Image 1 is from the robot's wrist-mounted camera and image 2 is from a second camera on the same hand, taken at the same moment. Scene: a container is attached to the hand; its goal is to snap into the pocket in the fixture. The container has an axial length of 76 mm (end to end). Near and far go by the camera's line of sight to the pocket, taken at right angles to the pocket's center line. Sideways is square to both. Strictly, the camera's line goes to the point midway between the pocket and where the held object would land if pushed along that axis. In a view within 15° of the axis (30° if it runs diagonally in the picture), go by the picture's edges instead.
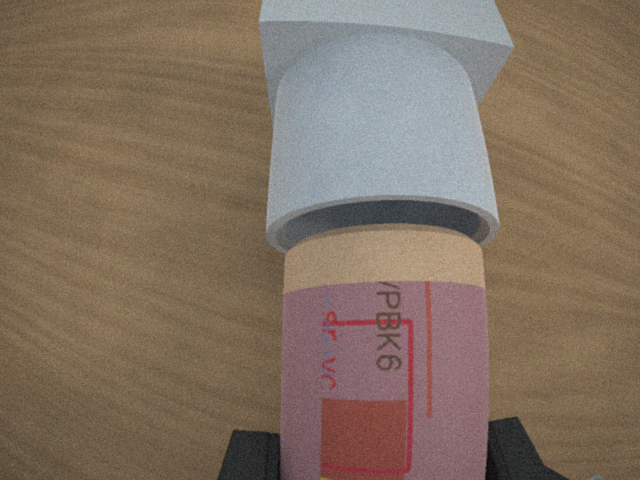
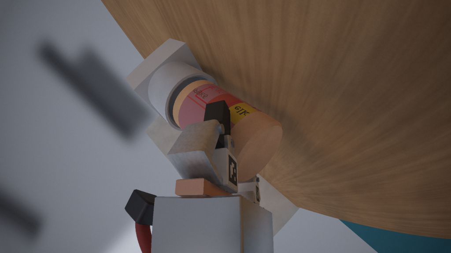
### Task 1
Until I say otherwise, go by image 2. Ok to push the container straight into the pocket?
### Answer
Yes. It's lined up and straight, so slide it straight in.
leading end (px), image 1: (383, 253)
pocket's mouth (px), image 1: (382, 241)
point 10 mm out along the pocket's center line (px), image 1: (384, 281)
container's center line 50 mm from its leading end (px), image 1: (383, 456)
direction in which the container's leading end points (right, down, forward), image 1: [0.01, -0.96, 0.29]
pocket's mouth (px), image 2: (194, 103)
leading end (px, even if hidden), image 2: (196, 104)
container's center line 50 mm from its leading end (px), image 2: (234, 134)
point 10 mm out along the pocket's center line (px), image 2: (200, 108)
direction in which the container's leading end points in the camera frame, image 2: [-0.65, -0.50, 0.57]
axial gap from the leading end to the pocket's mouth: 2.9 mm
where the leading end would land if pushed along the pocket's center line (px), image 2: (194, 103)
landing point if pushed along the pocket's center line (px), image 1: (382, 241)
